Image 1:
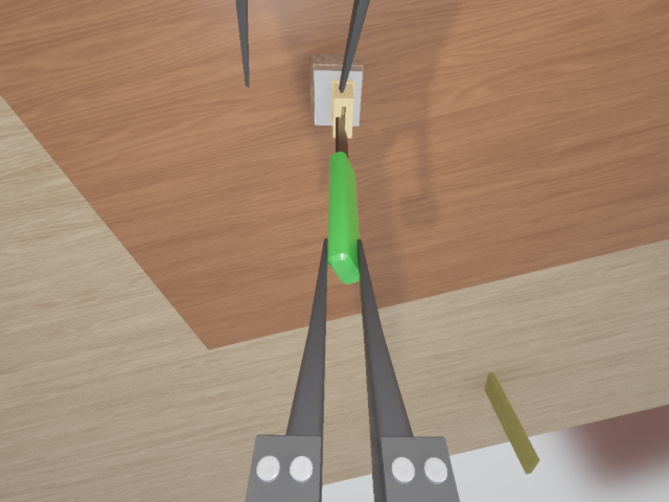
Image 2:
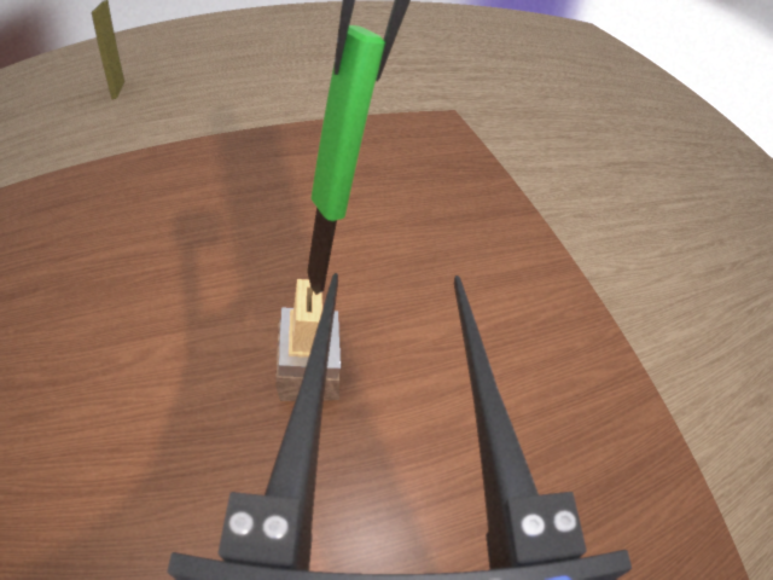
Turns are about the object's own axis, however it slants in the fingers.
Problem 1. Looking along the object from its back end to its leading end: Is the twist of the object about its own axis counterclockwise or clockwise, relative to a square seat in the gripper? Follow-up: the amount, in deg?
25.5 degrees counterclockwise
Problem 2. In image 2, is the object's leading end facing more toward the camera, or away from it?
Away
